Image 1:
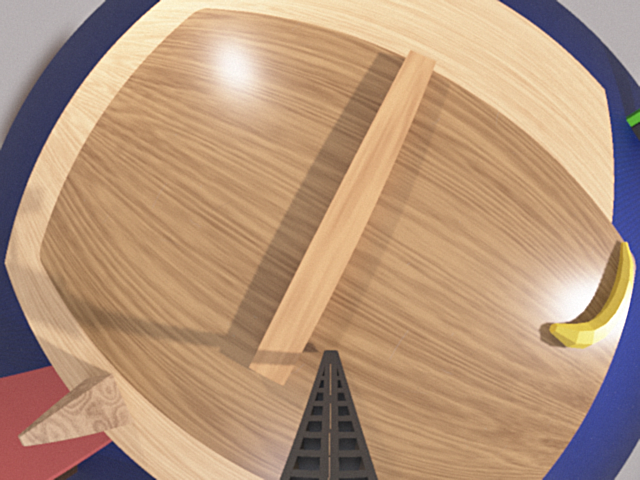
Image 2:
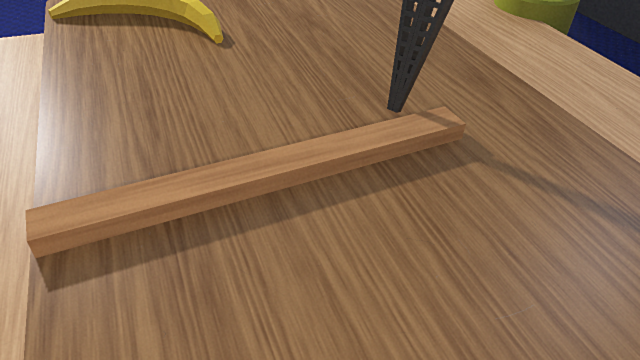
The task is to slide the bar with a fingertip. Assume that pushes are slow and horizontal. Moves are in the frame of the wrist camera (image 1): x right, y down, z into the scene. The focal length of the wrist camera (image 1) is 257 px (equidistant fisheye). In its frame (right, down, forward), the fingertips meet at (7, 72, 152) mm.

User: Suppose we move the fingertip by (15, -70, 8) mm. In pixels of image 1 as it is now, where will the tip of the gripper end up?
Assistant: (354, 243)

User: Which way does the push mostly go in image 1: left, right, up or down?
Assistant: up

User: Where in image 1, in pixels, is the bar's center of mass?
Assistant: (362, 185)

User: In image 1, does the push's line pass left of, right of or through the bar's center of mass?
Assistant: Through it

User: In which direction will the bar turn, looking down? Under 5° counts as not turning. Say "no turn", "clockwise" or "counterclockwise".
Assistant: no turn
